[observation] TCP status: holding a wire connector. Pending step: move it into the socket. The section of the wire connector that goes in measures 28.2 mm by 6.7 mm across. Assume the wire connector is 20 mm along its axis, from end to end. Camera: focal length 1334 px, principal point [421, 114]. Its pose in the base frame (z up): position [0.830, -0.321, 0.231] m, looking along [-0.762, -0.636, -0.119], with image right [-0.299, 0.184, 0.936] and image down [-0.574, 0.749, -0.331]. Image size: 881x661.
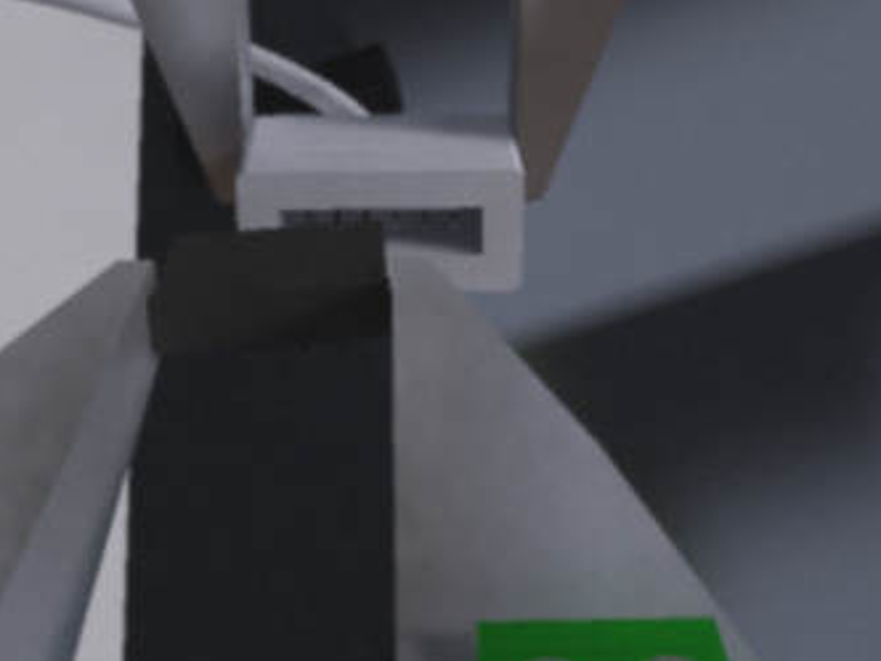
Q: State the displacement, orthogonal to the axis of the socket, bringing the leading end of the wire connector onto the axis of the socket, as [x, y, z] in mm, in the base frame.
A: [-5.2, 2.7, 12.2]
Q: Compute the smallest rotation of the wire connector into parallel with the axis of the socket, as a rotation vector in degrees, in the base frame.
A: [0, 0, 0]
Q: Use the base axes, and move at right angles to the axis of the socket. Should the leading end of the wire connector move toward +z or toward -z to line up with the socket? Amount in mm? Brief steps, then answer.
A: Move to the right ≈ 13.5 mm, along [-0.39, 0.21, 0.90]
Move further from the camera ≈ -0.1 mm, along [-0.76, 0.47, -0.44]
z: 13.5 × 0.9 + -0.1 × -0.44 = 12.2 mm
Final answer: +z, 12.2 mm
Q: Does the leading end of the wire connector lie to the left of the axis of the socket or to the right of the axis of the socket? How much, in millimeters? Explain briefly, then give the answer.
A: Leading end at [281, 249], socket at [381, 232]
Gap along the axis ≈ 7.7 mm
Pushed straight in, it lands at [285, 225]
Its miss has a component of 95.7 px to the left
Scale that way ≈ 7.09 px/mm
Offset = 95.7 / 7.09 = 13.5 mm
Final answer: left, 13.5 mm
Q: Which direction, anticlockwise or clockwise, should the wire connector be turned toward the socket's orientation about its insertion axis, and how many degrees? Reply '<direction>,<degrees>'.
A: clockwise,4
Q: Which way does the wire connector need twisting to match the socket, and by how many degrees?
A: Clockwise, 4°
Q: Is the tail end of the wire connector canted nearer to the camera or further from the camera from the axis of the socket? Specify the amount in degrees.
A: 0°
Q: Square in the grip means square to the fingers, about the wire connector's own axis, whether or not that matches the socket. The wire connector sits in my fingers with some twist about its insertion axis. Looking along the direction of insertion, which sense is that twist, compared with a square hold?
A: Counterclockwise
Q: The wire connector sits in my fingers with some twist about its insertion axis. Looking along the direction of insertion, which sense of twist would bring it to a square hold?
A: Clockwise
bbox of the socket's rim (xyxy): [278, 207, 483, 256]
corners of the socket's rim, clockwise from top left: [278, 209], [483, 207], [482, 254], [280, 256]
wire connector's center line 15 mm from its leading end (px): [273, 300]
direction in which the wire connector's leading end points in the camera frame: [-0.03, -0.33, 0.94]
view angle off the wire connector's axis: 25°
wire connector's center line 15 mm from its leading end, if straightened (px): [273, 300]
